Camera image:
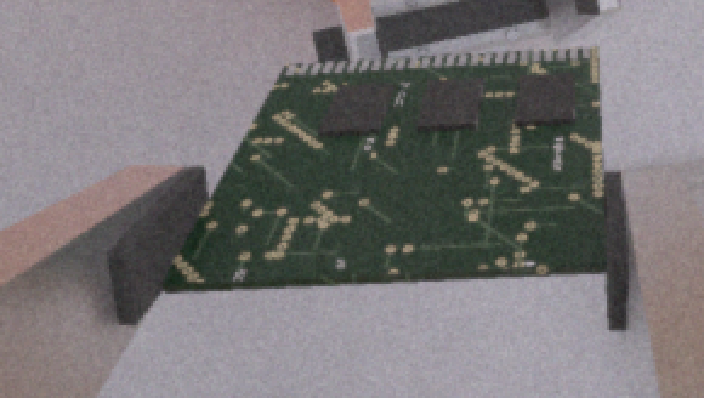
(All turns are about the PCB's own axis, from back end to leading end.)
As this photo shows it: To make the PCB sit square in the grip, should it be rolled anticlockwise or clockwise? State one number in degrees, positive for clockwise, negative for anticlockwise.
4.4

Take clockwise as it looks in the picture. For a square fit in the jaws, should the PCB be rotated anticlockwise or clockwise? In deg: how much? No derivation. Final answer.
clockwise, 4.4 degrees

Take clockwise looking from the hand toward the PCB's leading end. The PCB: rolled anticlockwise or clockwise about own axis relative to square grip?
anticlockwise

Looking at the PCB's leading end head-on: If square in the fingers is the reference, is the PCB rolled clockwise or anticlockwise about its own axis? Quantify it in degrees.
clockwise, 4.4 degrees
